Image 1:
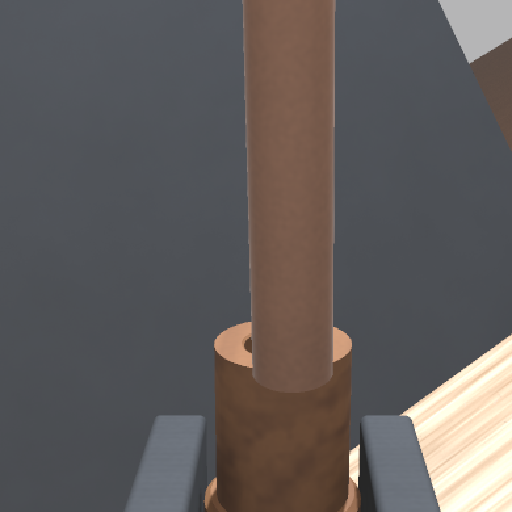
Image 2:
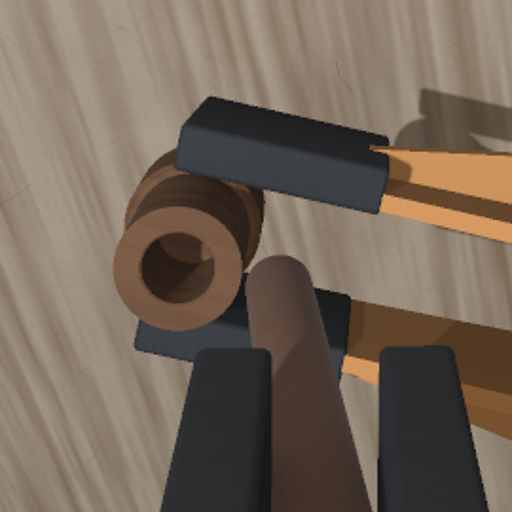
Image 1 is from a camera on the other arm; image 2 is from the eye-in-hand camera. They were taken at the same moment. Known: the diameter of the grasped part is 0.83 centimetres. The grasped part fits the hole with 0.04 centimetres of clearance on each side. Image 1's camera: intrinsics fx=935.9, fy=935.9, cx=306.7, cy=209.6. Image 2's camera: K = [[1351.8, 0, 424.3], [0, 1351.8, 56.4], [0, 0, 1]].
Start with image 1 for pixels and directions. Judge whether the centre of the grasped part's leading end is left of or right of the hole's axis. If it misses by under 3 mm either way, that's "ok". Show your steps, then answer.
Leading end at [292, 371], hole at [283, 342]
Gap along the axis ≈ 2.0 mm
Pushed straight in, it lands at [292, 389]
Its miss has a component of 9.7 px right
Scale that way ≈ 9.09 px/mm
Offset = 9.7 / 9.09 = 1.1 mm
So: ok

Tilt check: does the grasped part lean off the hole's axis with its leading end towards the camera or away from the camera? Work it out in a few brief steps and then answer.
Leading end at [292, 371]
30 mm back along its center line: [289, 84]
If it were straight, that would be at [294, 79]
The difference has a component of 3.5 px towards the camera
At about 1.16 px/mm, that's 3.5 / 1.16 = 3.0 mm
Its tail end leans asin(3.0 / 30) = 6° that way, so its leading end points away from the camera
So: Away

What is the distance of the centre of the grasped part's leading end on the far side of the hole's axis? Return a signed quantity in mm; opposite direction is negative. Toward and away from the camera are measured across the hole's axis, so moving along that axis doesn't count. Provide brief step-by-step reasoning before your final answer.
Image 1: leading end at [292, 371], hole at [283, 342]
Image 2: leading end at [278, 286], hole at [177, 269]
Let g be the gap along the axis, d the offset away from image 1's camera, and s the offset to the right in image 1
s ≈ 1.1 mm
In image 1 it looks -3.0 mm out along the axis: 0.93 g + 0.38 d = -3.0
In image 2 it looks 12.5 mm across the axis (right is positive): -0.99 d - 0.13 s = 12.5
Solving: g = 2.0 mm, d = -12.8 mm
So: -12.8
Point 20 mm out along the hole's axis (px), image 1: [283, 174]
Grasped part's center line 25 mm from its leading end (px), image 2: [293, 364]
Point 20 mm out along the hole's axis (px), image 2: [158, 321]
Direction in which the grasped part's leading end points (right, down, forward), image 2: [-0.17, -0.17, 0.97]
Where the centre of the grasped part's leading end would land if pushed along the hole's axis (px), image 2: [279, 281]
